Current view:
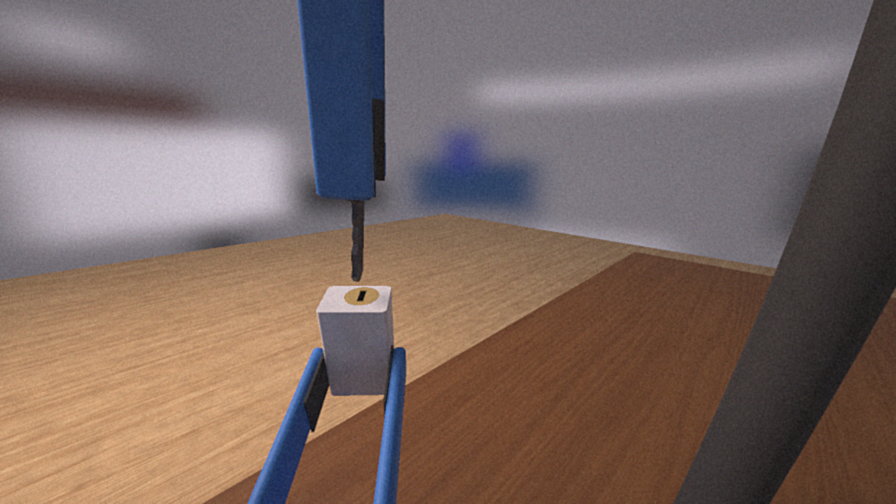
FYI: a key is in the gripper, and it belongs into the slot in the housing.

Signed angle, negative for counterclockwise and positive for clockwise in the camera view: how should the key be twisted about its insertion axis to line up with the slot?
-9°
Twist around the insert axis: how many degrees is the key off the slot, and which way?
9°, clockwise
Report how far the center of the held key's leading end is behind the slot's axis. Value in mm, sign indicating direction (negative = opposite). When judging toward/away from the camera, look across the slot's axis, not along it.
0.4
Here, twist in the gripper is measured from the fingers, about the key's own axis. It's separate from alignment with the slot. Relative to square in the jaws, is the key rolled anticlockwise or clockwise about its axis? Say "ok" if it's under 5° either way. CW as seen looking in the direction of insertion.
Clockwise
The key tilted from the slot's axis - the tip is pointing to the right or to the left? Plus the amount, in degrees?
5° left
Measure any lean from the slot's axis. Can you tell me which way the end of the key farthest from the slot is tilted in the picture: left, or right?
Right
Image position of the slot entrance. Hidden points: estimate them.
(361, 295)
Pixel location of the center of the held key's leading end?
(357, 280)
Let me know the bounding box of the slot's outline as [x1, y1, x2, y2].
[356, 290, 366, 301]
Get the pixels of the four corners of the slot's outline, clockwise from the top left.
(360, 290), (366, 290), (363, 301), (356, 301)
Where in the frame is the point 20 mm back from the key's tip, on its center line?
(357, 233)
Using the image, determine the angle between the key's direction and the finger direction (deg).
3
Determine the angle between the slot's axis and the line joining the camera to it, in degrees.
59
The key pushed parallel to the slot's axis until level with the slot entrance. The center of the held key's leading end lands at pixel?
(358, 295)
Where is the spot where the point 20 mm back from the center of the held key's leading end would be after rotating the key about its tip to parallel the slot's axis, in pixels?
(352, 233)
